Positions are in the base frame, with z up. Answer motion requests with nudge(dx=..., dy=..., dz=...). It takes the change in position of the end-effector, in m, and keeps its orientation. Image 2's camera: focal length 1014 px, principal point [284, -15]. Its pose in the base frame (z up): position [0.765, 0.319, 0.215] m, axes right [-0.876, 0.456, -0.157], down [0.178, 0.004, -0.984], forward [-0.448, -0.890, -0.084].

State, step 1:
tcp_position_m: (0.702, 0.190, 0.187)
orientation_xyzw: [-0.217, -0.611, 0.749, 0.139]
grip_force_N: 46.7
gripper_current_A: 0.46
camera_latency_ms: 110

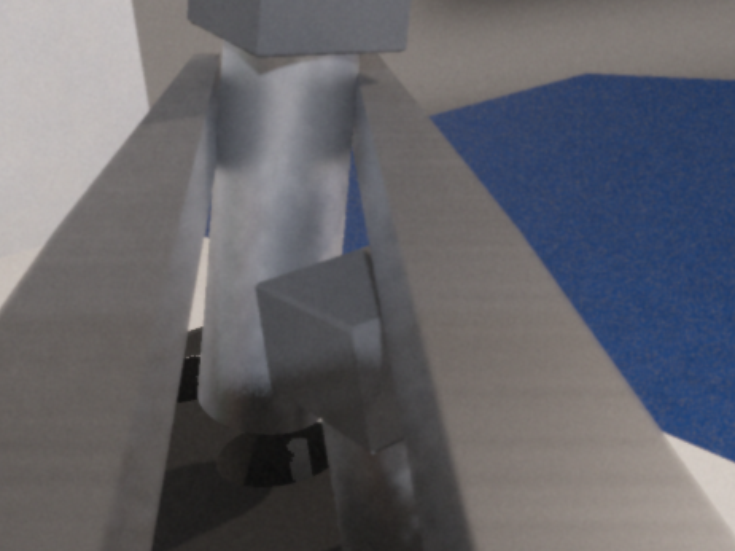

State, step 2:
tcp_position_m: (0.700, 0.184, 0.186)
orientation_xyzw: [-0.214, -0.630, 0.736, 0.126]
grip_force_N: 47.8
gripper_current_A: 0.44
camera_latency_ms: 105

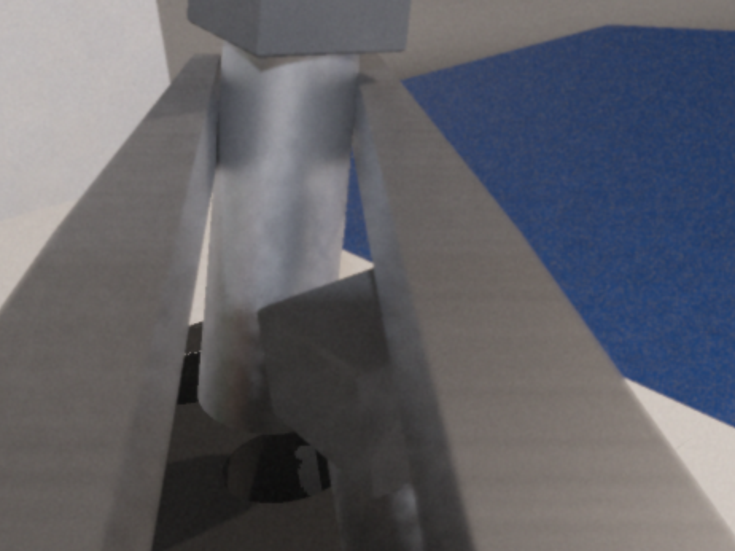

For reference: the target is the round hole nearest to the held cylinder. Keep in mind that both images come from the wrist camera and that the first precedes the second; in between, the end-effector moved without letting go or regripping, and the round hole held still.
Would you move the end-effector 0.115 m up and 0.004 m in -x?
nudge(dx=-0.004, dy=0.000, dz=0.115)
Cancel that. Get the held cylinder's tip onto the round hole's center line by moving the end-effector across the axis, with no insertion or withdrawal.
nudge(dx=-0.002, dy=0.001, dz=0.000)
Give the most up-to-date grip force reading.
47.8 N
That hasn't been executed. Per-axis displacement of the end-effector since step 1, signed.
(-0.002, -0.006, -0.001)
